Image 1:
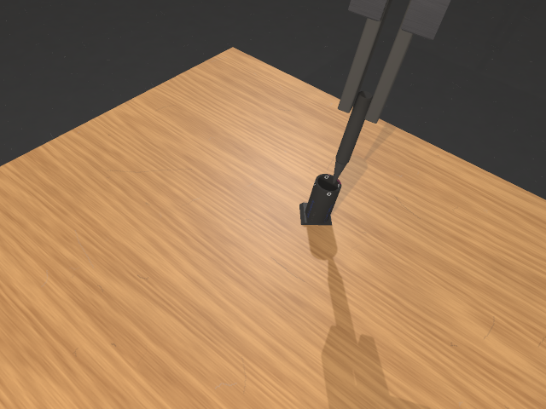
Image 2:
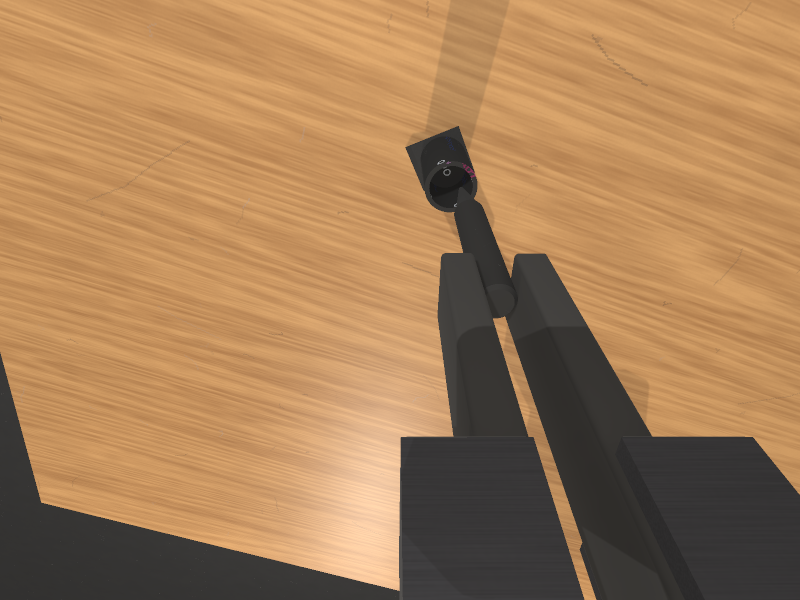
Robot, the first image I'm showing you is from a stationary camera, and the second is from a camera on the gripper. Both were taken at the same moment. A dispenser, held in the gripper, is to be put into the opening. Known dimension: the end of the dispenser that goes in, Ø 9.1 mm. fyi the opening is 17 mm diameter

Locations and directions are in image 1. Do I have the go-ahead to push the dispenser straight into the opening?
Not yet. Move the dispenser 3.7 mm to the left. Then slide it straight in.
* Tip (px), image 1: (333, 182)
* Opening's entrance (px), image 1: (328, 183)
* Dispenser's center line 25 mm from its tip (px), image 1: (342, 158)
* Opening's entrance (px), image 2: (451, 187)
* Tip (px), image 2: (461, 189)
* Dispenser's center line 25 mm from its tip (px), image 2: (469, 214)
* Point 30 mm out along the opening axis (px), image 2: (459, 218)
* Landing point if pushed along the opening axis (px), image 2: (460, 187)
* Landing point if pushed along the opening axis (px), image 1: (333, 184)
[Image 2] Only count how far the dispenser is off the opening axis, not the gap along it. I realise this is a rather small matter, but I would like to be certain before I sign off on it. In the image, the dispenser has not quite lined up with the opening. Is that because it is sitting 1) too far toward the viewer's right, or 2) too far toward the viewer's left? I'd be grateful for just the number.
1
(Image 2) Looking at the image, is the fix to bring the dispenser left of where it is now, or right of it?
The fix is to bring it left.
